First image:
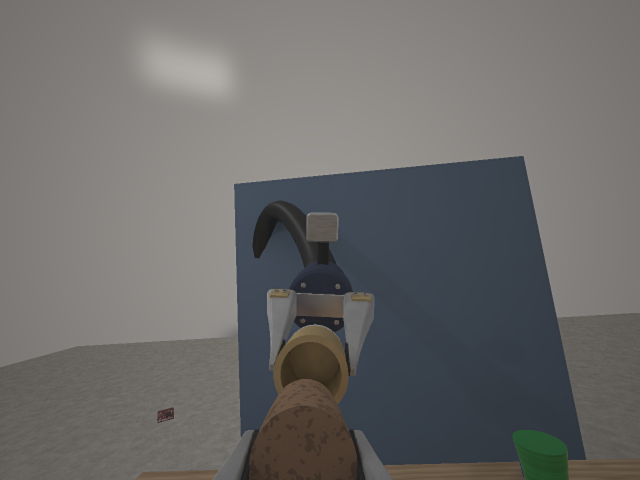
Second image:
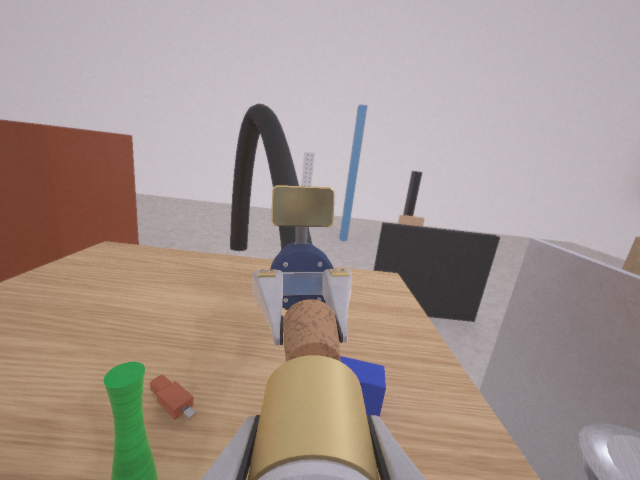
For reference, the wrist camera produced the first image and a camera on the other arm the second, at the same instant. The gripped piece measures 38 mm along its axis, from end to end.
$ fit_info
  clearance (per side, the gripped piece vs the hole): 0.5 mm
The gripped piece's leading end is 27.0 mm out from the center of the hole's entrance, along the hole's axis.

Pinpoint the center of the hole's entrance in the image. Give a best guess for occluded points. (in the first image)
(310, 374)

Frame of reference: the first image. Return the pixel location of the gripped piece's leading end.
(305, 413)

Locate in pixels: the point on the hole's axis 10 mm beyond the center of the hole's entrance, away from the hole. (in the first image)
(309, 380)

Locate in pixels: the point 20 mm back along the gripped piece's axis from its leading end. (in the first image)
(304, 436)

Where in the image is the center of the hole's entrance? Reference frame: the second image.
(313, 394)

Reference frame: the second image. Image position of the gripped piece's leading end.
(313, 365)

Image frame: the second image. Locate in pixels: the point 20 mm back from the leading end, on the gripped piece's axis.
(311, 340)

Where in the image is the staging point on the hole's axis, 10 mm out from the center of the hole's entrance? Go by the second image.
(313, 376)

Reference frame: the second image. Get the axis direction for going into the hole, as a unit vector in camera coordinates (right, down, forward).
[0.00, 0.30, -0.95]

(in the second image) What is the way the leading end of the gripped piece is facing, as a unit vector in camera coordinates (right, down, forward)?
[0.07, 0.30, -0.95]

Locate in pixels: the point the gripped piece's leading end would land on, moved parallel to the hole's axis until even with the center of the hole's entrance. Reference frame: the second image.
(313, 410)

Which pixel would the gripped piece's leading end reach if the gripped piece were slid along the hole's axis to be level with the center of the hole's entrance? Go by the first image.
(309, 391)

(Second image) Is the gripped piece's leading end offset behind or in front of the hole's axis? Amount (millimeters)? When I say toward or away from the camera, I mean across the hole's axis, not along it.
Behind, 9.2 mm

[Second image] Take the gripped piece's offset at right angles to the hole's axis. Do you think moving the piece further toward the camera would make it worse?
No

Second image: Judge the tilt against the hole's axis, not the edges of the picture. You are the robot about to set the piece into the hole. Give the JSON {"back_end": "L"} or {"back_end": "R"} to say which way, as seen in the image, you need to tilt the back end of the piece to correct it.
{"back_end": "R"}

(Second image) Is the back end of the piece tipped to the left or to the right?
left

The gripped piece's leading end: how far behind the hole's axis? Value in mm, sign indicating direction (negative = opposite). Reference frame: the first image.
9.1

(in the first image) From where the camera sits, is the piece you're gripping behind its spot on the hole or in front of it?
Behind
